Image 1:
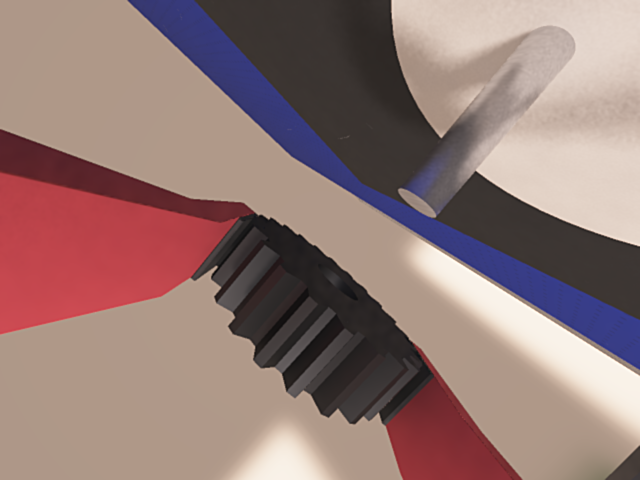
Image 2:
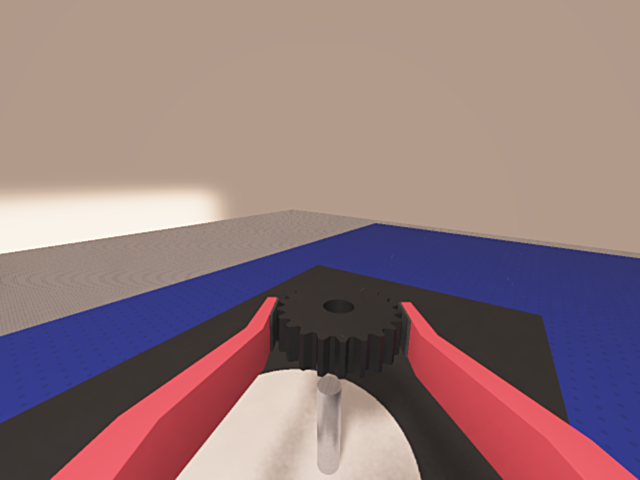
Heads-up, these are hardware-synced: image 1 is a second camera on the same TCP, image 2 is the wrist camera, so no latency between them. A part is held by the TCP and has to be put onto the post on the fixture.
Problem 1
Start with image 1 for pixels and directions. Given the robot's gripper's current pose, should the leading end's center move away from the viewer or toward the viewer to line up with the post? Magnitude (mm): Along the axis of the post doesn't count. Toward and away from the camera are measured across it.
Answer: away, 3.9 mm
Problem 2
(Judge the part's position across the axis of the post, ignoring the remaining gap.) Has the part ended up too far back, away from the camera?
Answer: No
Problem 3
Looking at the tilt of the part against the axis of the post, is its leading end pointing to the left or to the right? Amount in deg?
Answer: right, 2°
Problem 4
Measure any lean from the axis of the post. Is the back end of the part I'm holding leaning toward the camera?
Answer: No.
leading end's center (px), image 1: [338, 281]
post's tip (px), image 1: [416, 203]
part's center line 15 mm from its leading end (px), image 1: [302, 321]
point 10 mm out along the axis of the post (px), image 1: [392, 231]
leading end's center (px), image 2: [337, 336]
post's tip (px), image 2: [329, 385]
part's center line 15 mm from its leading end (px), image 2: [338, 307]
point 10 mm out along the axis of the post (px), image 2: [329, 368]
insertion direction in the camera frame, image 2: [0.00, 0.97, 0.25]
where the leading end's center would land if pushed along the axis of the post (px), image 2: [336, 390]
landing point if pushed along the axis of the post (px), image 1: [411, 194]
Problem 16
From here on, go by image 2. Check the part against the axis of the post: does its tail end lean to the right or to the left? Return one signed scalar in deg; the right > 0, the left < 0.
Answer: 1
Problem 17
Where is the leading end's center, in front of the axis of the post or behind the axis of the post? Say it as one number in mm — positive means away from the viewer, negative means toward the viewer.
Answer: -3.0
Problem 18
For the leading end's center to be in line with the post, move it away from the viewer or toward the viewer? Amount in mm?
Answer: away, 3.0 mm
